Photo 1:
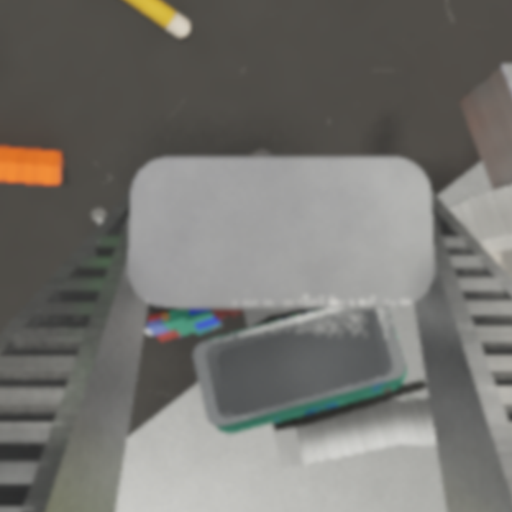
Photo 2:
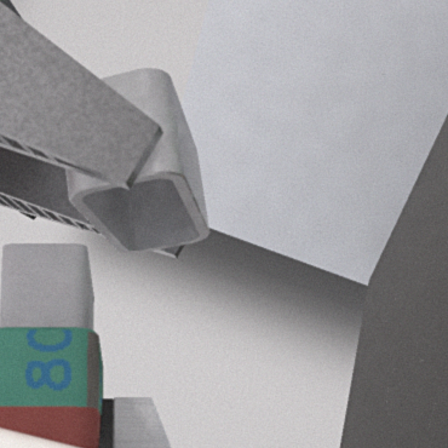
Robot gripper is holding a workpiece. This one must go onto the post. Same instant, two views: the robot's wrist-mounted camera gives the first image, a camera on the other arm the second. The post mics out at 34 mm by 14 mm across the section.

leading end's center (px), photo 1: (281, 246)
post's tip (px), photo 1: (298, 360)
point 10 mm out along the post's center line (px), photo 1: (296, 357)
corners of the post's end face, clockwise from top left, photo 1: (190, 345), (384, 293), (409, 375), (209, 429)
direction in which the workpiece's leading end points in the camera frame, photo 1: [0.00, 0.18, 0.98]
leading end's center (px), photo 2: (146, 219)
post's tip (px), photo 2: (53, 275)
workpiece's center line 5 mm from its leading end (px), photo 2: (143, 194)
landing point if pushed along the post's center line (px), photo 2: (147, 271)
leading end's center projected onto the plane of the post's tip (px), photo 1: (284, 258)
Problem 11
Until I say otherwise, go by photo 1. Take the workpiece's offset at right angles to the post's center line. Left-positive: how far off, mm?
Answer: 2 mm
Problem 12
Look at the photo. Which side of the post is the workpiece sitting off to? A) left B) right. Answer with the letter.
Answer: A
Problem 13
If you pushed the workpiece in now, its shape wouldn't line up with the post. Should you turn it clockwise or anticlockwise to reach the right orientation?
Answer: Turn it anticlockwise.
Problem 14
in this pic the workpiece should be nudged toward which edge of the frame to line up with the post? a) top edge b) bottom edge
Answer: b
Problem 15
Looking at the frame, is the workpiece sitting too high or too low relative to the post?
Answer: Too high
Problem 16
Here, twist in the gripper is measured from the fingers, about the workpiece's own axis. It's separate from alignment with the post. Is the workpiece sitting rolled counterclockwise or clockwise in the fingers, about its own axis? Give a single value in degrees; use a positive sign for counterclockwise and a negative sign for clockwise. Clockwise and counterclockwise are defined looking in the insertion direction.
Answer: 0
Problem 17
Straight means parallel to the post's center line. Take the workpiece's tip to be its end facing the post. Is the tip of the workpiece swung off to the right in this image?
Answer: No.
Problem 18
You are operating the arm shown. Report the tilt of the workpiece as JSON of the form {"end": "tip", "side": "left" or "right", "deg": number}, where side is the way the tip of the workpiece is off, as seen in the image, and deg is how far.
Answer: {"end": "tip", "side": "left", "deg": 3}
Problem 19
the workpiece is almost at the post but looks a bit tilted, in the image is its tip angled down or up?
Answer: its tip is angled up.
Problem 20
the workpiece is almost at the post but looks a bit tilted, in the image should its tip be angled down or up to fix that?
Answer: its tip should be angled down.
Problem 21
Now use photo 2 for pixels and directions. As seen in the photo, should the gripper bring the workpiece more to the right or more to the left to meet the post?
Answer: It should bring it more to the left.
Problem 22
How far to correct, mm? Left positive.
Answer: 17 mm
